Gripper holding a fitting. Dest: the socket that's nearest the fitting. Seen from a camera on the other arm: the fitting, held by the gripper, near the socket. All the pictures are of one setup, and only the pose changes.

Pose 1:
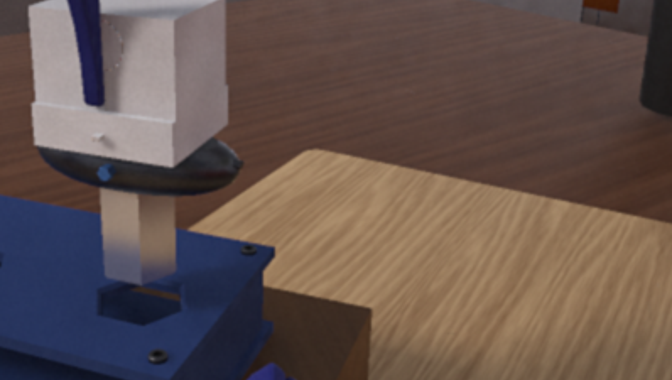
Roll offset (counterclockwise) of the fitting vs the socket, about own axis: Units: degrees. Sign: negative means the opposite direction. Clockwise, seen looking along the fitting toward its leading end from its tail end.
0.0
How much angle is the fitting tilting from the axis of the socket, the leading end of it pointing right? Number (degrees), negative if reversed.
0.0
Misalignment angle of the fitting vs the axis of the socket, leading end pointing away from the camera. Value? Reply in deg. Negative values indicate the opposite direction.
0.0
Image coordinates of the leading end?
(140, 266)
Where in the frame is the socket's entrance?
(141, 298)
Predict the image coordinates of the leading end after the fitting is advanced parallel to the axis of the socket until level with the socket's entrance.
(141, 298)
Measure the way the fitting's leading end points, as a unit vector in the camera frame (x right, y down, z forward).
[0.00, 0.94, 0.35]
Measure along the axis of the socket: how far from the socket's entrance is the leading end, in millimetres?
9 mm

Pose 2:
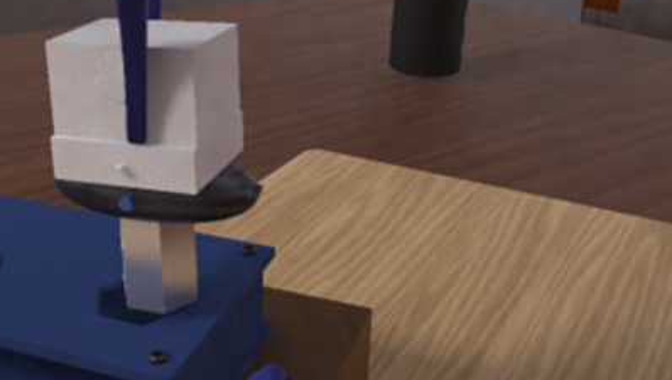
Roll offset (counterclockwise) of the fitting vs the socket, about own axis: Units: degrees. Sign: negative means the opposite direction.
2.1
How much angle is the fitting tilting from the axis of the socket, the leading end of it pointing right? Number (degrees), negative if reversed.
1.6
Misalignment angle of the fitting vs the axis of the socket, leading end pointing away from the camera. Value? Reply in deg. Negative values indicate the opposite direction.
-2.0
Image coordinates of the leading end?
(160, 294)
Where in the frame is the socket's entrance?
(141, 298)
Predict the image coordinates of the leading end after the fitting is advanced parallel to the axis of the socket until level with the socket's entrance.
(161, 302)
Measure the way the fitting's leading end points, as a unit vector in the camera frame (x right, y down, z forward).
[0.03, 0.95, 0.32]
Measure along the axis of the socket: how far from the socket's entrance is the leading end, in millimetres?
2 mm
